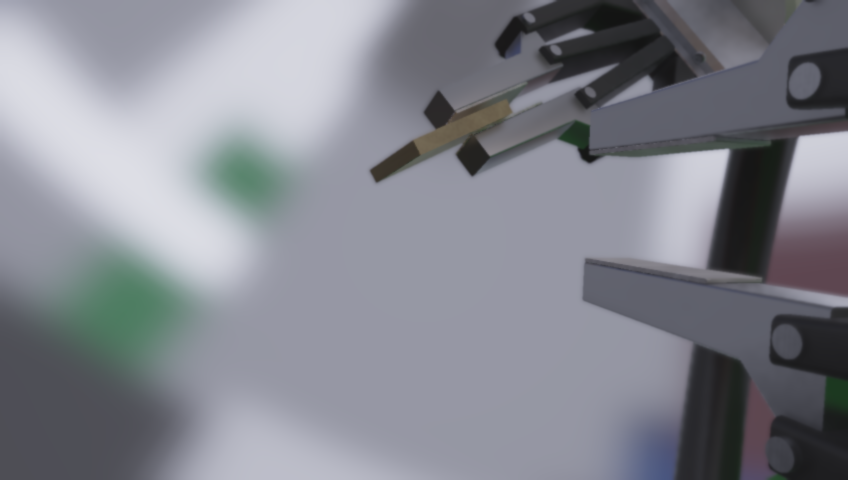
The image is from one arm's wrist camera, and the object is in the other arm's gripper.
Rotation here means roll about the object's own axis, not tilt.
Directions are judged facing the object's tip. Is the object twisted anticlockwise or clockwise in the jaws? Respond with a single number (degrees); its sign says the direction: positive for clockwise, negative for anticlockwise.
14

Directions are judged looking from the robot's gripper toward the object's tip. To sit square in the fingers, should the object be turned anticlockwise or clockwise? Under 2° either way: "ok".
clockwise

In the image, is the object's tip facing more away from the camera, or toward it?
toward
